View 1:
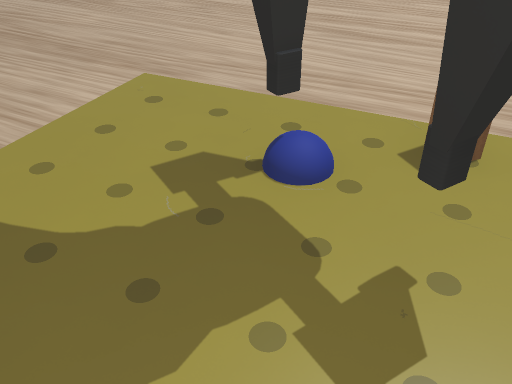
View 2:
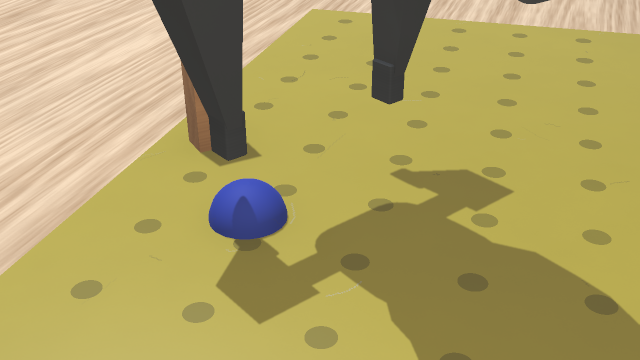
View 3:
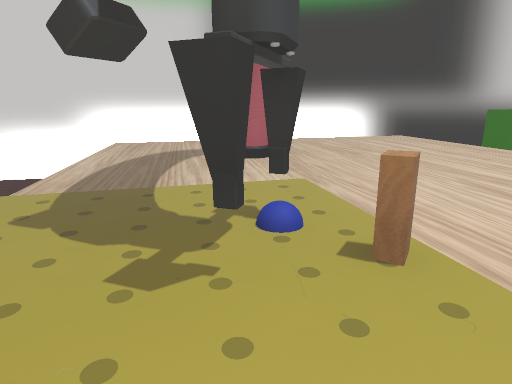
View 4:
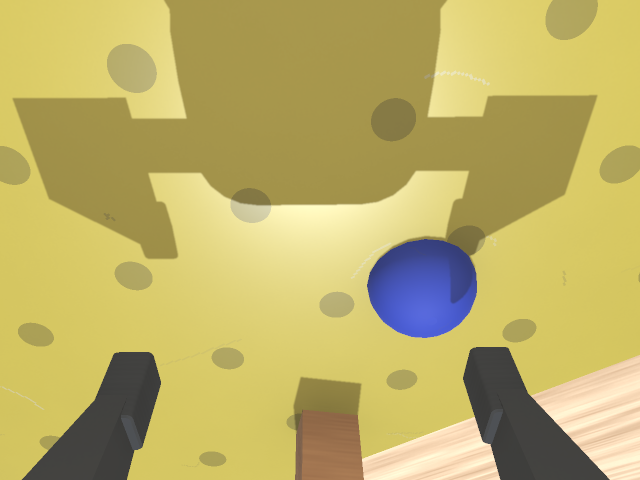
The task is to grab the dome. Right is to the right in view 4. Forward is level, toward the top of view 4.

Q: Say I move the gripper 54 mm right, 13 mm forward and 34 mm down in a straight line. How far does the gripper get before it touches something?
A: All the way
